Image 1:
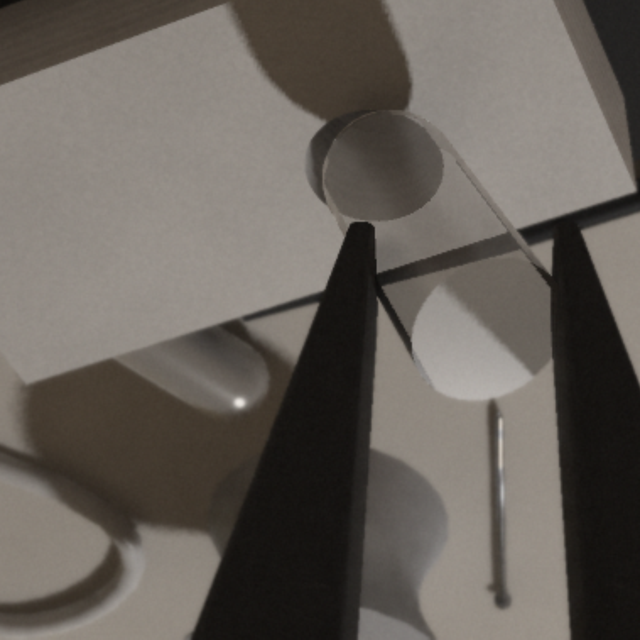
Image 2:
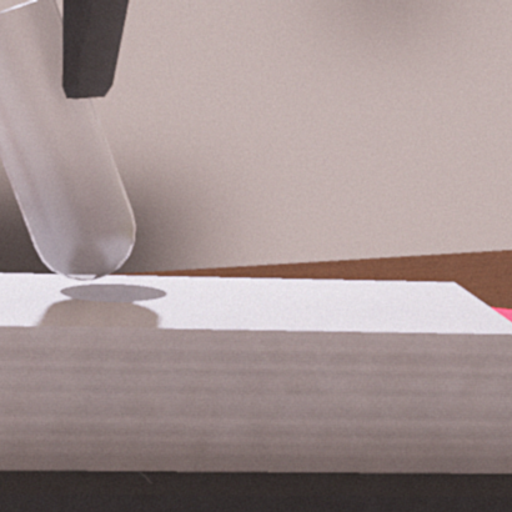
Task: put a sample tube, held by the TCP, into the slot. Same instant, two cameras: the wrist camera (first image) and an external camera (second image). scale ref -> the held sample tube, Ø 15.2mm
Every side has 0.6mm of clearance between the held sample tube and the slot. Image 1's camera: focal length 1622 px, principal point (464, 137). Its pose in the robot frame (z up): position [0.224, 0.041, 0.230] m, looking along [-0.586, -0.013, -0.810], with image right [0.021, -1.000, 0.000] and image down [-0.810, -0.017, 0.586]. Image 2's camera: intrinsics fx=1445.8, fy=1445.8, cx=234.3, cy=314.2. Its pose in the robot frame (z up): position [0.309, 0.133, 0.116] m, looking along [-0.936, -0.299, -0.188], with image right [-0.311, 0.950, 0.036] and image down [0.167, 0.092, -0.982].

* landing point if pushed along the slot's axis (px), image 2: (100, 297)
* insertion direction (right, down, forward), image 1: [0.00, -0.59, 0.81]
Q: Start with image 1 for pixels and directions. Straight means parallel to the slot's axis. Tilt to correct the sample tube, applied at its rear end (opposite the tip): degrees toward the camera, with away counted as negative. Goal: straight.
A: -12°
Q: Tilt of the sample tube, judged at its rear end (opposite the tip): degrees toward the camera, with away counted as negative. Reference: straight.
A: 12°
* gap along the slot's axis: 3.2 mm
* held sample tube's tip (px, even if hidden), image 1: (373, 150)
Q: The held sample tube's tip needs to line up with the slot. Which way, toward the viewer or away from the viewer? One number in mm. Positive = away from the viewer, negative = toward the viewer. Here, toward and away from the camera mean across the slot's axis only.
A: 4.7
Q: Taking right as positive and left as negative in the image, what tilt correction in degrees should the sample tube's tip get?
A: 17°
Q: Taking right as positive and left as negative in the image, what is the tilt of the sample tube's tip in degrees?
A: -17°
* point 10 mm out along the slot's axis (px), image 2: (115, 226)
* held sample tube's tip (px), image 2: (101, 276)
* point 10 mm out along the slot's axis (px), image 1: (370, 220)
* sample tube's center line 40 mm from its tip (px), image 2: (4, 15)
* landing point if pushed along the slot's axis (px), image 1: (374, 134)
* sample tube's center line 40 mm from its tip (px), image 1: (487, 327)
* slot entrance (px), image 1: (374, 166)
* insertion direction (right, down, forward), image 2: [-0.04, 0.98, 0.19]
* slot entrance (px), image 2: (113, 292)
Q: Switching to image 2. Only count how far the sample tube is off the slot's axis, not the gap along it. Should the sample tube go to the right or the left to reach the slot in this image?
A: The right
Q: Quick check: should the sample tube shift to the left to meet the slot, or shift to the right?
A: It should shift to the right.
